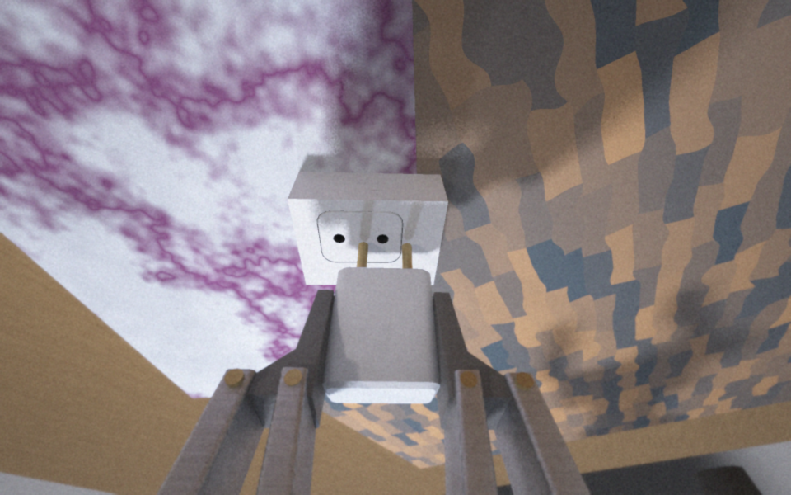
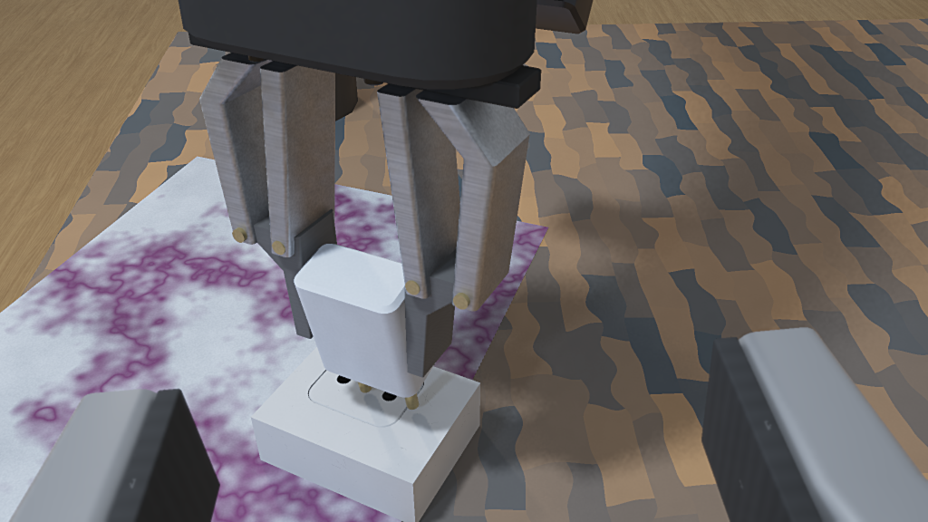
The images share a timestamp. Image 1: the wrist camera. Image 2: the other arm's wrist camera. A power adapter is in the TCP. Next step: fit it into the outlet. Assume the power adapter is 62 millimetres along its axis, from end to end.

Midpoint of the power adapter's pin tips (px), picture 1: [385, 244]
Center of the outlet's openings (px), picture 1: [361, 238]
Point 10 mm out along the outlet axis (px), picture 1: [359, 254]
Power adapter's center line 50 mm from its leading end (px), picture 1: [382, 357]
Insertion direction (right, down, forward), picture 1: [-0.03, -0.66, 0.75]
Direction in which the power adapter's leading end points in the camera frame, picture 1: [0.00, -0.77, 0.63]
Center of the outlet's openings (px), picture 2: [366, 387]
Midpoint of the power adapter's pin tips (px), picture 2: [389, 396]
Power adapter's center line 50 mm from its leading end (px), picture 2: [363, 300]
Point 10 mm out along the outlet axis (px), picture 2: [364, 366]
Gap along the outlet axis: 1.7 mm
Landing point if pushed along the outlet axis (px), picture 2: [389, 400]
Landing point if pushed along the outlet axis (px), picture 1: [385, 242]
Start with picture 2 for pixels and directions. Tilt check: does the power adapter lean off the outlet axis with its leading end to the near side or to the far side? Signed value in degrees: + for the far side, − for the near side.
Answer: 7
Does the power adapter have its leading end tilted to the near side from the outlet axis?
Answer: No
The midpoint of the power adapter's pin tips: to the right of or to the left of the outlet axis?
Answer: Right
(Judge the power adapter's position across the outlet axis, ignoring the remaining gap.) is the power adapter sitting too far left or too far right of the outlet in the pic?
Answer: too far right
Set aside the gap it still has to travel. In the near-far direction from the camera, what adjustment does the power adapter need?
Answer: Move it farther from the camera.
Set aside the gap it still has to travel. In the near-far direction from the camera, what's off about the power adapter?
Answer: It's too near the camera.
